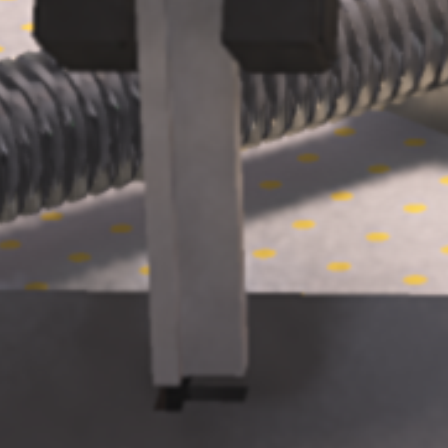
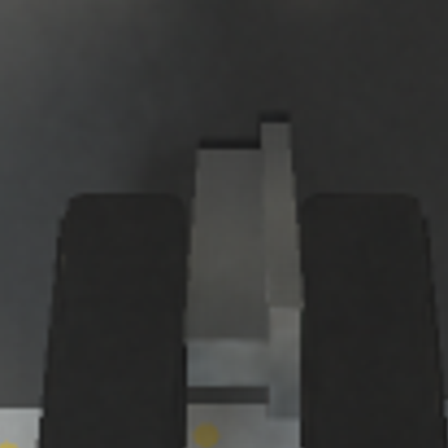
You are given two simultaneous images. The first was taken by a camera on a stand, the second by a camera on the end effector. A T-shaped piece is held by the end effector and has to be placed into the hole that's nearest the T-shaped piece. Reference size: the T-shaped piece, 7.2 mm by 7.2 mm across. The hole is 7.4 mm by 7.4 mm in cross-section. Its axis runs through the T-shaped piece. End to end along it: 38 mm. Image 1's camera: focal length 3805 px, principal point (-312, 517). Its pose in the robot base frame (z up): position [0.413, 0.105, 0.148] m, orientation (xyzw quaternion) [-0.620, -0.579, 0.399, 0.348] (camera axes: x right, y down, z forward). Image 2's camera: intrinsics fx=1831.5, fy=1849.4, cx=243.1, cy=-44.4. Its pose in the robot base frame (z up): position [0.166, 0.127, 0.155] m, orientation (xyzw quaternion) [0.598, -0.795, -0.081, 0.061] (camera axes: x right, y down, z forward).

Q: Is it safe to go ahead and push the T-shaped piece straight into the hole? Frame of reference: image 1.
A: Yes. It's lined up and straight, so guide it straight in.
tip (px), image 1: (202, 369)
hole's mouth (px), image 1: (202, 393)
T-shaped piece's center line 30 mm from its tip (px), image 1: (189, 29)
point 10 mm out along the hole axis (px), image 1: (198, 283)
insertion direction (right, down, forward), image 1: [0.09, 0.89, 0.44]
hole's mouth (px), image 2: (244, 156)
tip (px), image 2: (243, 165)
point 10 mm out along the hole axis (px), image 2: (244, 197)
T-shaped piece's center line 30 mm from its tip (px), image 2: (243, 310)
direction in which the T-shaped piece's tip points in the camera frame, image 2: [0.00, -0.20, 0.98]
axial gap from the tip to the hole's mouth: 2 mm
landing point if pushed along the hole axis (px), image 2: (243, 156)
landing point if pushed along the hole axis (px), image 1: (203, 393)
